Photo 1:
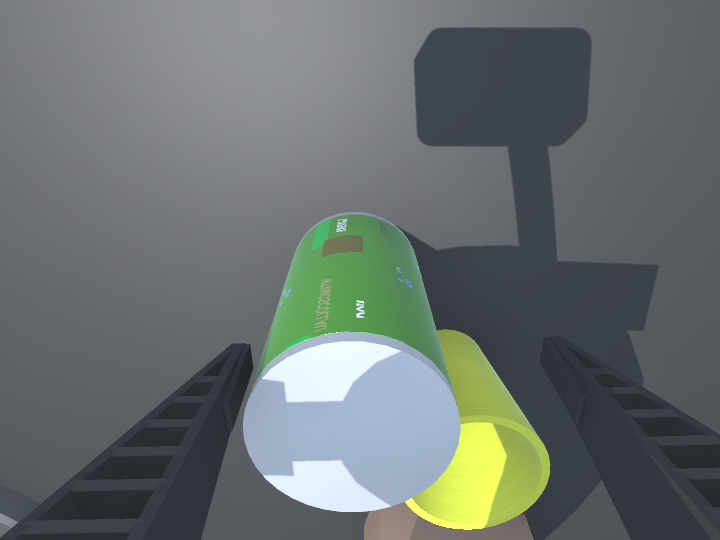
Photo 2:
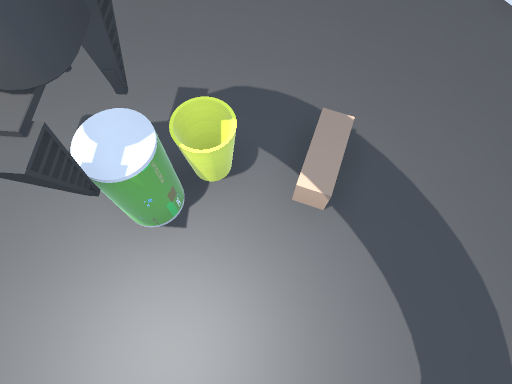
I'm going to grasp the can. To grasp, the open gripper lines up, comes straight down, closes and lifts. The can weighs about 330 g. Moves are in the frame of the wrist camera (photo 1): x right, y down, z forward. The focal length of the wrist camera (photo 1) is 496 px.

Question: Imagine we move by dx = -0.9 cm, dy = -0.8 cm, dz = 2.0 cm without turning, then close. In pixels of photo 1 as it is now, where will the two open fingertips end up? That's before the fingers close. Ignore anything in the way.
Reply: (239, 325) and (497, 319)

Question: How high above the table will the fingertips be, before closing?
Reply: 8.0 cm

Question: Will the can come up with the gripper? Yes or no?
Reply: Yes

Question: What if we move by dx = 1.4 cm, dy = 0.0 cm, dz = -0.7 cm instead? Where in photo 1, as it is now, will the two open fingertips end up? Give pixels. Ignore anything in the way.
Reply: (291, 359) and (593, 353)

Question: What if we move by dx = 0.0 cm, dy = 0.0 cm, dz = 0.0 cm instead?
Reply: (251, 356) and (541, 349)

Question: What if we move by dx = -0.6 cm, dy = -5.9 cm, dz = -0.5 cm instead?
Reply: (231, 175) and (528, 167)

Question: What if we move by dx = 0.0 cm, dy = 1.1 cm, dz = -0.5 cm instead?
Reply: (248, 391) and (546, 385)

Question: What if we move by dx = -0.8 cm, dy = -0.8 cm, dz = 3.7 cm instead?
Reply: (251, 319) and (487, 314)

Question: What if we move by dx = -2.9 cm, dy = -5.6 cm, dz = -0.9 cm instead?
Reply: (152, 180) and (458, 172)

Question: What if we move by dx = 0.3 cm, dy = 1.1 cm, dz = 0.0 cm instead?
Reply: (262, 388) and (551, 382)

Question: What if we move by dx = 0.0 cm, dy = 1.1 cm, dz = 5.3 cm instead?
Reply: (278, 360) and (496, 355)
